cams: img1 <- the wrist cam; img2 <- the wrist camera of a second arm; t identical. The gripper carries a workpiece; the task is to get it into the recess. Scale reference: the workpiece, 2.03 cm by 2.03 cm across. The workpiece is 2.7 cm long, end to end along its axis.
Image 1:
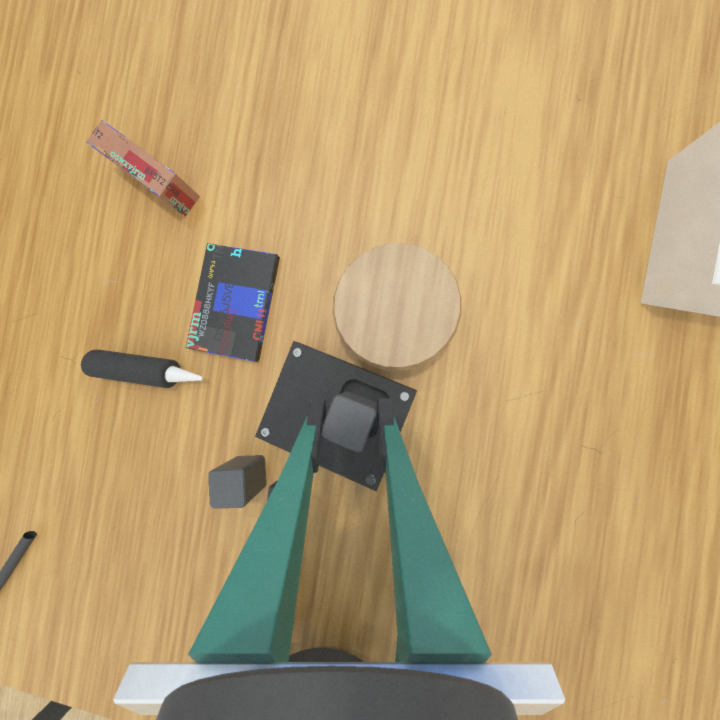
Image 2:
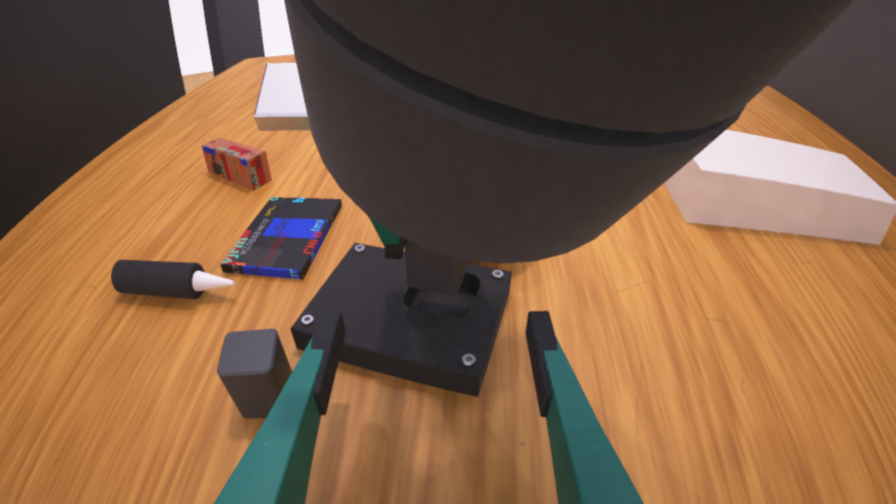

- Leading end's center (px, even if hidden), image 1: [355, 414]
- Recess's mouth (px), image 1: [360, 408]
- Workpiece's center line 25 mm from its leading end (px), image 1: [348, 423]
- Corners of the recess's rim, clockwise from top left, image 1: [346, 375], [393, 394], [374, 441], [328, 421]
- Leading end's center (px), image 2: [438, 275]
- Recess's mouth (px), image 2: [442, 290]
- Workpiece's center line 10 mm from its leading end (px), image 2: [437, 255]
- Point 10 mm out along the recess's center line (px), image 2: [442, 271]
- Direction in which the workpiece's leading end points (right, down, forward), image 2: [0.00, 0.80, 0.60]
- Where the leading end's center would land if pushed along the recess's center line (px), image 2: [438, 294]
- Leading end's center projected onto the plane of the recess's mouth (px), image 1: [357, 412]
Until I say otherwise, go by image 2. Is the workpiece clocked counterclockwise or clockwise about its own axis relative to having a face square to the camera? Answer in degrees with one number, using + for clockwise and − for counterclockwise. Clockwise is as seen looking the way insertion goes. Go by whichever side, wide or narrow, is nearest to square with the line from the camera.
17
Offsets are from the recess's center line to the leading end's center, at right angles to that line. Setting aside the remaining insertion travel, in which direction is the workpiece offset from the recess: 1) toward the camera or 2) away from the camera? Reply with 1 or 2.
1
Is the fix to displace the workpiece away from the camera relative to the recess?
Yes
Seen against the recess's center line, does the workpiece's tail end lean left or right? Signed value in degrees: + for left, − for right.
0
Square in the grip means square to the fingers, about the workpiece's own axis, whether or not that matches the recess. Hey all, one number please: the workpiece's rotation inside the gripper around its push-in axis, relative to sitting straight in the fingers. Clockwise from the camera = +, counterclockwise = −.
21°
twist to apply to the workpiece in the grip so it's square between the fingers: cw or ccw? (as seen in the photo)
ccw
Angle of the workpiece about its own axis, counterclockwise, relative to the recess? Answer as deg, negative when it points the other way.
1
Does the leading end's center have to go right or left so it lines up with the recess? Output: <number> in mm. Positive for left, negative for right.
-2
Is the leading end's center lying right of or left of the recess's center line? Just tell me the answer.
Left
